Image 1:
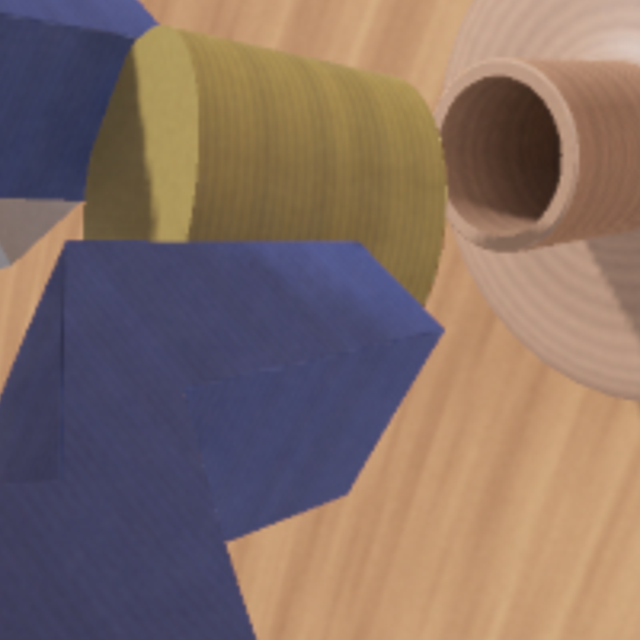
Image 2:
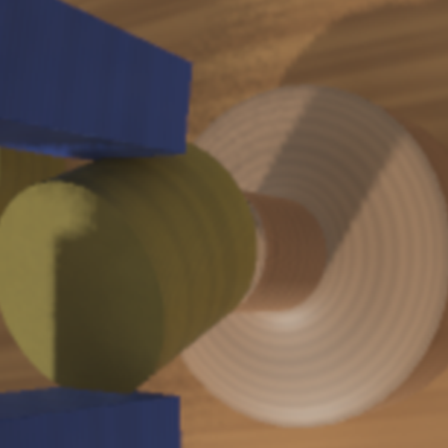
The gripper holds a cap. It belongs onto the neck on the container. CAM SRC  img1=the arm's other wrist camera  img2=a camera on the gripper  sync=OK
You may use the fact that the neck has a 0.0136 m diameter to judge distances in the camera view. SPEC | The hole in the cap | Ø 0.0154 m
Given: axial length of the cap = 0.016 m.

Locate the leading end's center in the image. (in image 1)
(369, 221)
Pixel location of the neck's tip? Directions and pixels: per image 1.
(497, 155)
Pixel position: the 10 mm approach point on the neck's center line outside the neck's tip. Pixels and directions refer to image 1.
(404, 163)
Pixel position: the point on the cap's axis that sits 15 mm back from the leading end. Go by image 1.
(155, 190)
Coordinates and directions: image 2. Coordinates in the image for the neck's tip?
(211, 249)
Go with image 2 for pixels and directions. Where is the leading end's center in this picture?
(175, 233)
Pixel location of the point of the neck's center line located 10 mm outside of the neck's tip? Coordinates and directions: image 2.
(158, 245)
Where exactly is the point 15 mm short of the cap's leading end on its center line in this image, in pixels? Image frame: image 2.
(82, 288)
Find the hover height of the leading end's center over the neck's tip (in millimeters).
12.2 mm
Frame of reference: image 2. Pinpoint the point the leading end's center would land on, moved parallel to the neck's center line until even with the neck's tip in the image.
(239, 239)
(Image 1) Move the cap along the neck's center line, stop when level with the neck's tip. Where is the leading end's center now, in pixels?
(485, 206)
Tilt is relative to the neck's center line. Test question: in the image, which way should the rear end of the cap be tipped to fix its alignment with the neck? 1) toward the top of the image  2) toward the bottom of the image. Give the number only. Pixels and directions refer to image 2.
1
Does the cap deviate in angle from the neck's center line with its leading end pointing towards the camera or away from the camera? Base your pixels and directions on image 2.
Away
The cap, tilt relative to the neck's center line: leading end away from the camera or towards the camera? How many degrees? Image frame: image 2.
Away, 2°
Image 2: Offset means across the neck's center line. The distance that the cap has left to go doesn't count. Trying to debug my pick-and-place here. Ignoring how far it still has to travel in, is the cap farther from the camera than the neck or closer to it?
Closer
